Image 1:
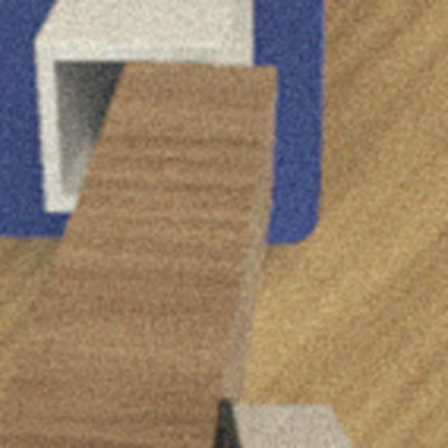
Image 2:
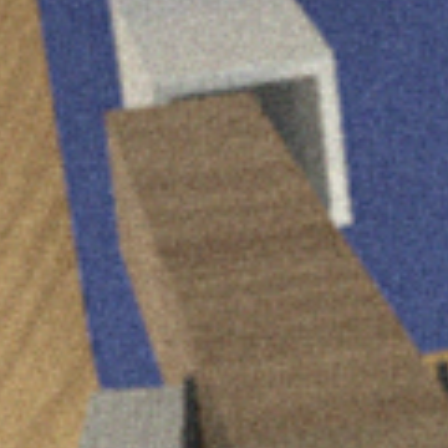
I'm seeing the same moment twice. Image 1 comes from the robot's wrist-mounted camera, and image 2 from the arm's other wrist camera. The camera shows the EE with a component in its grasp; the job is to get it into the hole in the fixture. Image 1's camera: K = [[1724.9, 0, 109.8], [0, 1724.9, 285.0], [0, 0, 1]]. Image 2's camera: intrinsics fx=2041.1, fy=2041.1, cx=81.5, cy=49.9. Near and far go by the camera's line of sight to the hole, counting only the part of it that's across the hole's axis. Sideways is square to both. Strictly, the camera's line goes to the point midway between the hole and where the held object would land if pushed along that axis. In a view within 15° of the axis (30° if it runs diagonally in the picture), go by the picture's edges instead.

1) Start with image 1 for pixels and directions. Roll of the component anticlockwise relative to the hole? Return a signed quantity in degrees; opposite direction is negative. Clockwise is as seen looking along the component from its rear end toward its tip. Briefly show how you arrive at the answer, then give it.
Across its tip, its midline runs from (127, 127) to (274, 135)
Matched to the hole, that would run from (127, 130) to (274, 133)
So it's rolled about 2° clockwise
Answer: -2
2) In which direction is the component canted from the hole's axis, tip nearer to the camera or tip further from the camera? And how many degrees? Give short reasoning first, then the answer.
Tip at (200, 131)
50 mm back along its center line: (137, 389)
If it were straight, that would be at (138, 365)
The difference has a component of 23.6 px further from the camera
At about 10.5 px/mm, that's 23.6 / 10.5 = 2.2 mm
Its rear end leans asin(2.2 / 50) = 3° that way, so its tip points nearer to the camera
Answer: 3° nearer
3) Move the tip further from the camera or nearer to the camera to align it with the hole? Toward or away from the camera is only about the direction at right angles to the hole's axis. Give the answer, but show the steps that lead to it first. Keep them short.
Image 1: tip at (200, 131), hole at (131, 131)
Image 2: tip at (184, 171), hole at (252, 155)
Let g be the gap along the axis, d the offset away from image 1's camera, and s the offset to the right in image 1
s ≈ 7.1 mm
In image 1 it looks -2.4 mm out along the axis: 0.4 g + 0.91 d - 0.04 s = -2.4
In image 2 it looks -1.8 mm out along the axis: 0.38 g - 0.75 d - 0.55 s = -1.8
Solving: g = 0.5 mm, d = -2.5 mm
Answer: Further
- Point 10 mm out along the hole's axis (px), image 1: (117, 168)
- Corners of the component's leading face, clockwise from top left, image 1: (127, 60), (276, 66), (271, 200), (128, 192)
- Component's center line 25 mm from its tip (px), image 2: (221, 249)
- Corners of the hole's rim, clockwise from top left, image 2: (169, 97), (317, 73), (333, 211), (188, 235)
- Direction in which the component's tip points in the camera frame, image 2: [-0.09, -0.24, 0.97]
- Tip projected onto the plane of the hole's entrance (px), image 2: (183, 169)
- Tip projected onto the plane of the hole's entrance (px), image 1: (200, 129)
